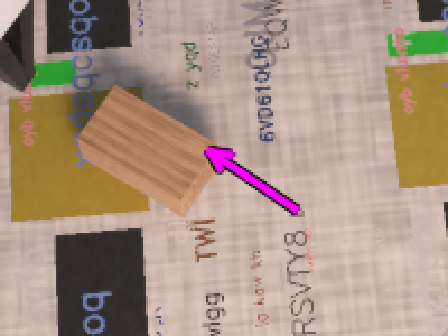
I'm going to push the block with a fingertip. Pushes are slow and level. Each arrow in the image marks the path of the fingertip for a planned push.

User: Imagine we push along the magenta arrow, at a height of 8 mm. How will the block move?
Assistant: It slides, and turns counterclockwise by about 5° (seen from above).
